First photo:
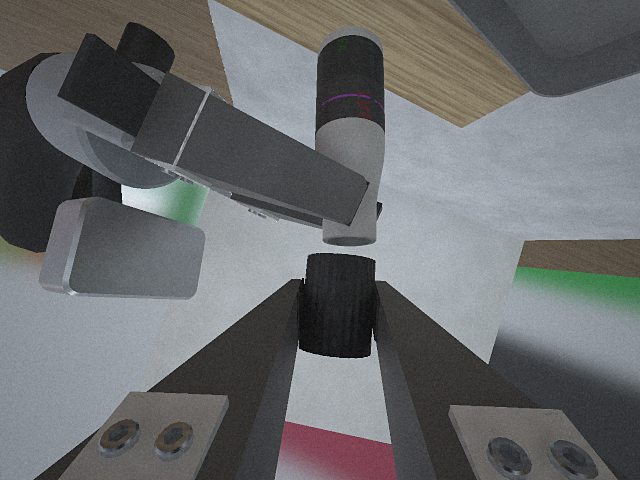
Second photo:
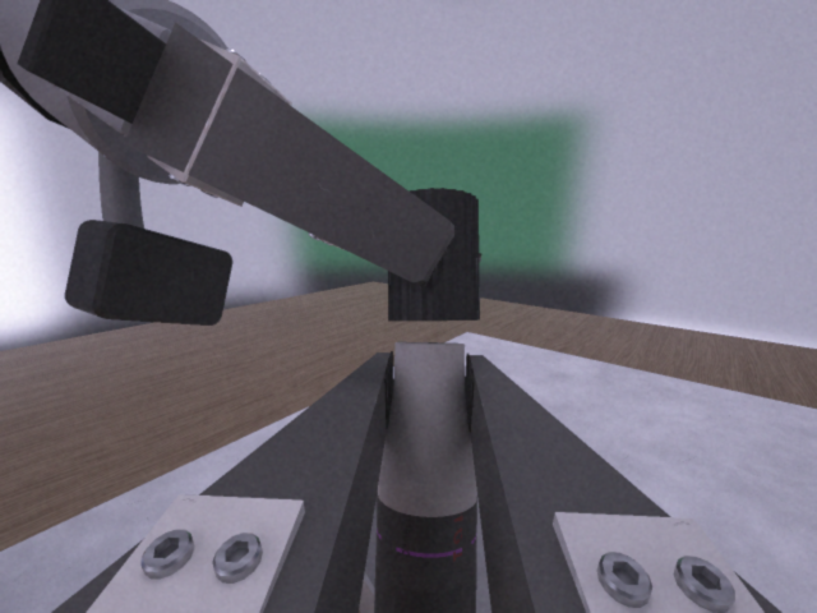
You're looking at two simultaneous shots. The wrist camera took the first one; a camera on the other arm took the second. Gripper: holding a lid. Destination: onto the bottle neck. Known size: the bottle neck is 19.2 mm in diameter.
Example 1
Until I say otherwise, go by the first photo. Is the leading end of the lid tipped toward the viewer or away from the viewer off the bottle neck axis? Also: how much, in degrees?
Away, 1°
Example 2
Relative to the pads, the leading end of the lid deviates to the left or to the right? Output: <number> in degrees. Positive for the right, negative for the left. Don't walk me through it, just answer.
4
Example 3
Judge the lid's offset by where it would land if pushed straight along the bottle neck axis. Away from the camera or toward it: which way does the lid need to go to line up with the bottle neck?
toward
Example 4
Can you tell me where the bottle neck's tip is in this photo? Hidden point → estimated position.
(349, 241)
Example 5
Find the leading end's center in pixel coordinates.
(341, 259)
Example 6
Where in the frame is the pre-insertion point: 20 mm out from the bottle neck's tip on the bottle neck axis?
(348, 298)
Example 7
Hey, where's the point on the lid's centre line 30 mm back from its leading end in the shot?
(334, 346)
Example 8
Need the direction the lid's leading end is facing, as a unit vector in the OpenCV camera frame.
[0.09, -0.98, 0.19]
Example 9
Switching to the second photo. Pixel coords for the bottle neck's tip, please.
(429, 342)
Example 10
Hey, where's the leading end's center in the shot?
(433, 320)
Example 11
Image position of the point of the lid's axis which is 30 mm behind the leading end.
(432, 208)
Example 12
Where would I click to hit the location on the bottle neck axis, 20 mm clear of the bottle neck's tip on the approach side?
(431, 270)
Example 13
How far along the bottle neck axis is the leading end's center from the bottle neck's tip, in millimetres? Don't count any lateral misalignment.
6 mm
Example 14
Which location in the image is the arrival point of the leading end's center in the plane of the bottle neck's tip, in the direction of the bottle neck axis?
(433, 343)
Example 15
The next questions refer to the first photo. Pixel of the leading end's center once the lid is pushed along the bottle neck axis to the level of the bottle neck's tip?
(341, 242)
